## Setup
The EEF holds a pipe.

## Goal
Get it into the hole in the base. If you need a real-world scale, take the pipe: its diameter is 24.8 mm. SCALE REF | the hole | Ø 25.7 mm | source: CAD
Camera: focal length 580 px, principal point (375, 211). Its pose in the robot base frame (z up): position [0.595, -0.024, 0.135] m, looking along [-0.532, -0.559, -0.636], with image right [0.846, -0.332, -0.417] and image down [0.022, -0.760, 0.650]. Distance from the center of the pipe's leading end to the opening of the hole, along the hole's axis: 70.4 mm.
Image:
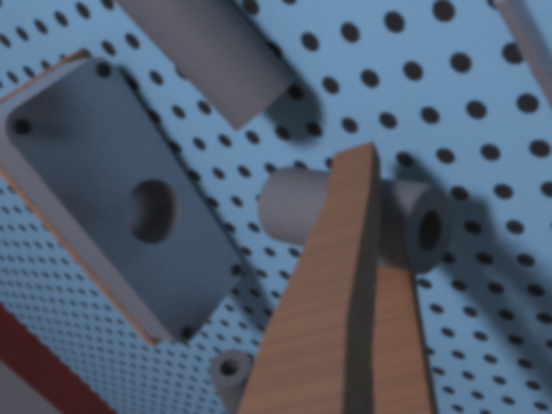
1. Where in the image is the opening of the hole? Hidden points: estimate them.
(154, 211)
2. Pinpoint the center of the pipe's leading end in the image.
(286, 204)
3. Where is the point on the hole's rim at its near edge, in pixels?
(125, 211)
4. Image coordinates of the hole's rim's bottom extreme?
(153, 244)
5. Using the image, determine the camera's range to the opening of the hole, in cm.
24.5 cm
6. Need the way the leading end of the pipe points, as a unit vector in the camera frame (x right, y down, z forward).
[-0.79, -0.14, 0.60]
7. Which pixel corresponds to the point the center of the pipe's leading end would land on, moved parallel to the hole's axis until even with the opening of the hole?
(149, 201)
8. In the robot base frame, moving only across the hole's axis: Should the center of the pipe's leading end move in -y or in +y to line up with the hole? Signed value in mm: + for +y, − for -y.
-4.6
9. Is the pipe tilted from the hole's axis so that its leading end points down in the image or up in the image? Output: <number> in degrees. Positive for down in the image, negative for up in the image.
-6.7
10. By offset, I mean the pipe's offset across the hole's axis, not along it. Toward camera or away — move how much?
2.5 mm away from the camera.
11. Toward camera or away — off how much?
2.5 mm toward the camera.
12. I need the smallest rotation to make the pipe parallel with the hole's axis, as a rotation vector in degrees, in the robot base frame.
[0, 8, 2]
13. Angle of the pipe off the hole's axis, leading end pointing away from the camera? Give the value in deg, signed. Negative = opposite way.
5.1
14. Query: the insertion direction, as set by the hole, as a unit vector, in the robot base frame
[-1.00, 0.00, 0.00]
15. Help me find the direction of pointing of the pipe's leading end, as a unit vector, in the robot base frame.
[-0.99, 0.03, -0.14]
